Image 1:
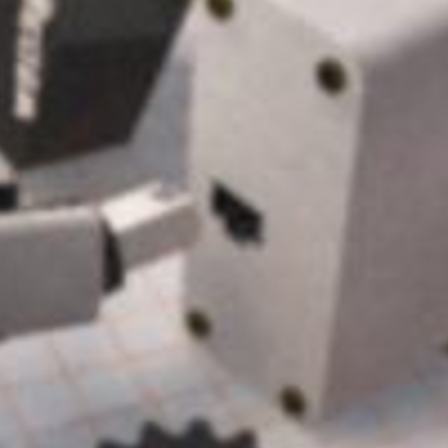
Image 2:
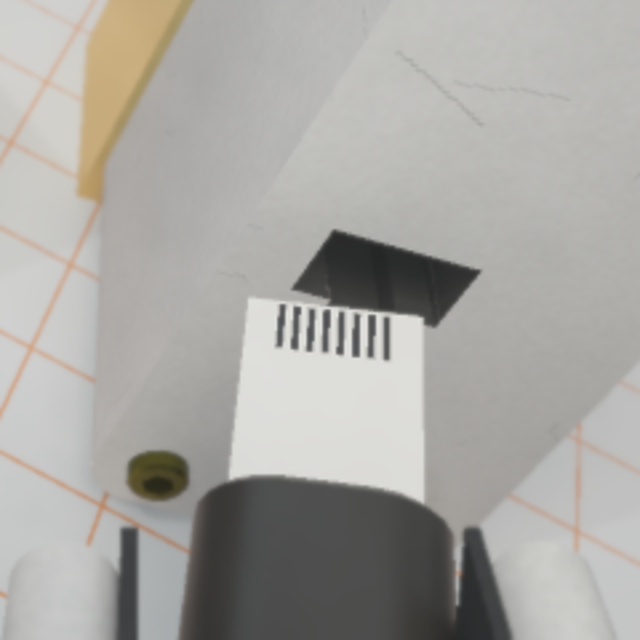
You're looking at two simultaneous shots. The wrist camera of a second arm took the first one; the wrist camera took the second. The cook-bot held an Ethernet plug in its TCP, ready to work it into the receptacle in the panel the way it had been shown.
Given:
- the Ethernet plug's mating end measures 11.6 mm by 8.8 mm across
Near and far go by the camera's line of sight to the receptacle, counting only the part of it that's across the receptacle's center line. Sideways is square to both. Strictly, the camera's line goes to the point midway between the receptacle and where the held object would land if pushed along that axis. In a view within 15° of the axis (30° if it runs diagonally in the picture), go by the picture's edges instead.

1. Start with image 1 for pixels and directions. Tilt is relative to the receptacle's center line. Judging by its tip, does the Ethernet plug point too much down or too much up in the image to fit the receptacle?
down
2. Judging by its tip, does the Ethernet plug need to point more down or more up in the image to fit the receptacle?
up
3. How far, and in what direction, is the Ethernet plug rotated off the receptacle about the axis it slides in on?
22.0 degrees counterclockwise
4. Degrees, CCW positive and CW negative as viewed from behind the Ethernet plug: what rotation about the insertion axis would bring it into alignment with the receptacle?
-22.0°
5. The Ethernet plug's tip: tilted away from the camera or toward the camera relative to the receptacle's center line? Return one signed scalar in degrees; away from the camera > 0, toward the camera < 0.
-7.5
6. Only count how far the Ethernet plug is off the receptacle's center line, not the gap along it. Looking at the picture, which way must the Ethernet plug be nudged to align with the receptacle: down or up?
Down
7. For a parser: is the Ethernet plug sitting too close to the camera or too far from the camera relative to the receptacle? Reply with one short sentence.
It is too far from the camera.
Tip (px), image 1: (180, 209)
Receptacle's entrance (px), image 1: (236, 213)
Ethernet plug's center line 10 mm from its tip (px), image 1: (127, 231)
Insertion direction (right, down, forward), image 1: [0.75, -0.27, 0.61]
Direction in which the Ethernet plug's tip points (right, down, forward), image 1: [0.83, -0.27, 0.49]
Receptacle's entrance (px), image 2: (385, 280)
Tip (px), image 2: (331, 335)
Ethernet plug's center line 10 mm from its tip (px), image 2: (324, 466)
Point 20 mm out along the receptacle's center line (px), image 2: (428, 536)
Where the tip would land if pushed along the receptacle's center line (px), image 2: (321, 255)
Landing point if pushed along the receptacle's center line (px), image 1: (213, 192)
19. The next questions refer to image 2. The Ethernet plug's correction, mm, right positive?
4.4 mm
